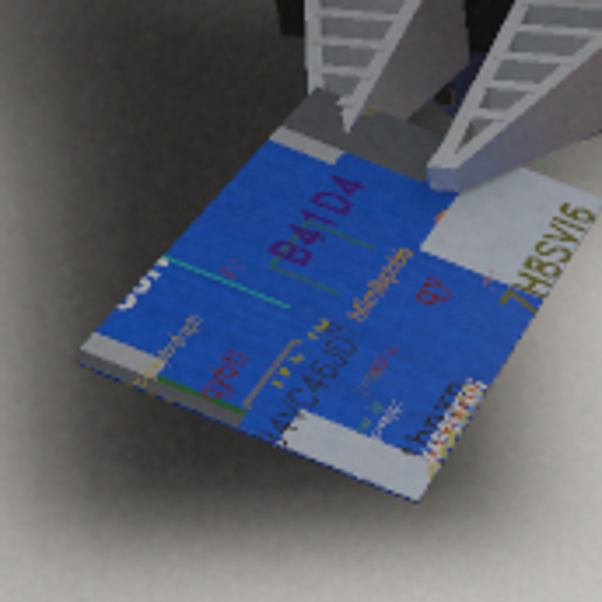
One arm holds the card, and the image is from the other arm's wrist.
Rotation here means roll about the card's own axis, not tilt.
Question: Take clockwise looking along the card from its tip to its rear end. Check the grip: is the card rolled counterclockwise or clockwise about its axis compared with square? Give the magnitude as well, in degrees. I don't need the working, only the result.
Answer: Clockwise, 17°
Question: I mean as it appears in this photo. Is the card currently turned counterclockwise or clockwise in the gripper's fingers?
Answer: Clockwise
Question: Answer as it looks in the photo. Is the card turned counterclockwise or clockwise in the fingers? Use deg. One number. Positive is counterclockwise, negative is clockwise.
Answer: -17
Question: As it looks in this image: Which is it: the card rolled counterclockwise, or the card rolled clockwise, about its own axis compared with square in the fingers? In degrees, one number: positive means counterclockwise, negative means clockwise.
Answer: -17
